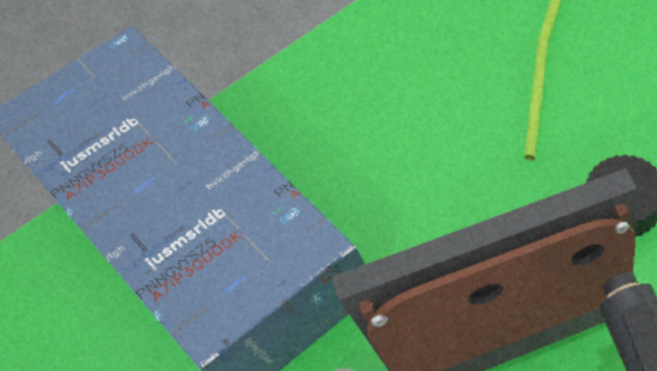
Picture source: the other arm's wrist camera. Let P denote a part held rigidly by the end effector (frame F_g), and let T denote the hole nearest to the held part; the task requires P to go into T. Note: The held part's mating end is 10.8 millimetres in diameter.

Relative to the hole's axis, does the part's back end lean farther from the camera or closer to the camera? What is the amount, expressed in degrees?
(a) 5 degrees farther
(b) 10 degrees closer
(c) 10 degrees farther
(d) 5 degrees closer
a
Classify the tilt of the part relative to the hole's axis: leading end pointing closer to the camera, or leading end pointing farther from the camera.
Closer
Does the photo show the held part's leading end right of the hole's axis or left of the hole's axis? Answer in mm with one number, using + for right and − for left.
4.8
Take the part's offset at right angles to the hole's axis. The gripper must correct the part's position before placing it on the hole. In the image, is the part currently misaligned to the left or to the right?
To the right
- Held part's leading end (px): (618, 280)
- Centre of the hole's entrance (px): (587, 255)
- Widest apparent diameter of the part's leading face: 34 px
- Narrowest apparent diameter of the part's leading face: 11 px
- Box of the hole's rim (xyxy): [570, 244, 604, 265]
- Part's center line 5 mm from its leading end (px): (624, 295)
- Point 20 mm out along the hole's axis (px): (614, 309)
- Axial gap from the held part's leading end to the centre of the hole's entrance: 12.0 mm
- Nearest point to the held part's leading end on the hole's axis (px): (603, 287)
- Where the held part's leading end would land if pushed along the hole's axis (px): (602, 249)
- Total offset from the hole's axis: 4.9 mm
